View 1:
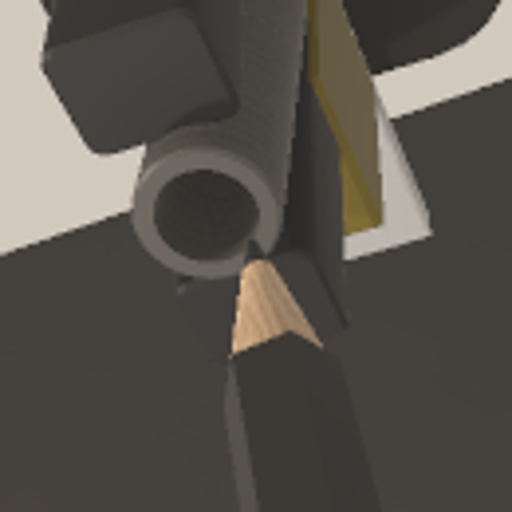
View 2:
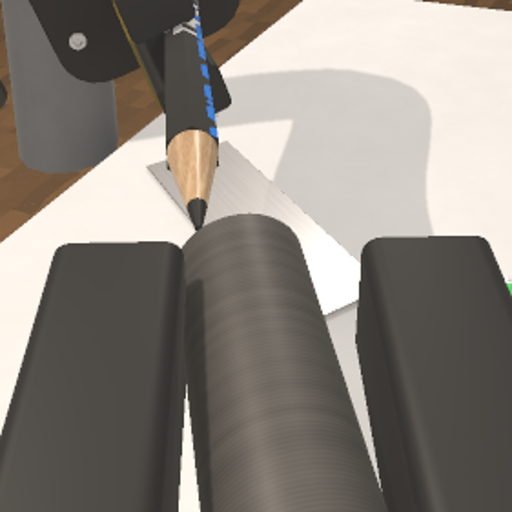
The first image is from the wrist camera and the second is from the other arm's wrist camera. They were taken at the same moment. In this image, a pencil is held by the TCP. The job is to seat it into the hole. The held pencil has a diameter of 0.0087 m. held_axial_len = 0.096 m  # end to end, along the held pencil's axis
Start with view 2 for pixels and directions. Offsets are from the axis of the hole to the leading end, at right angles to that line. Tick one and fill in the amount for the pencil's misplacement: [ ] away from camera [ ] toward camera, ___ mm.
Away from camera, 5.9 mm

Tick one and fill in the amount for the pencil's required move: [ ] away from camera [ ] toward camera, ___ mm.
Toward camera, 5.9 mm

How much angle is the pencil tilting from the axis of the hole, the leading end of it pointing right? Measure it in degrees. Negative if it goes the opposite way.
-2.3

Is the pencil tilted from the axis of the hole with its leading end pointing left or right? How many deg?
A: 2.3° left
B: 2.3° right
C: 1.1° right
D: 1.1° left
A

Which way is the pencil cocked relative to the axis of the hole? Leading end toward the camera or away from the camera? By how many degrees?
Toward, 10.1°

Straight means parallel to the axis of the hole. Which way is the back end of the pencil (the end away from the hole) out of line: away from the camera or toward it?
Away from the camera

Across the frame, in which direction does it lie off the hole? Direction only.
left

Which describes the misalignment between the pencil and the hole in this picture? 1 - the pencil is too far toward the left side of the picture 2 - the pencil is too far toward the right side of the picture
1
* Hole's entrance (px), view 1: (206, 216)
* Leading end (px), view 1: (252, 243)
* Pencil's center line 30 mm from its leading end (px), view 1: (303, 484)
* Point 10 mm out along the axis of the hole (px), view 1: (194, 278)
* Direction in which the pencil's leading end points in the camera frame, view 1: [-0.20, -0.54, 0.82]
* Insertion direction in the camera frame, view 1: [-0.02, -0.55, 0.84]
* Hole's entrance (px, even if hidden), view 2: (238, 262)
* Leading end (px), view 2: (198, 228)
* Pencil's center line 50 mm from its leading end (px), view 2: (186, 73)
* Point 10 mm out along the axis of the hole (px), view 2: (224, 196)
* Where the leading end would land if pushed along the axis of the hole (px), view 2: (212, 312)
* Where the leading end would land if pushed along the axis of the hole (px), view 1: (263, 168)

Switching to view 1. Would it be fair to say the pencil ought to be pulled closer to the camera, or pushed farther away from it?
pushed
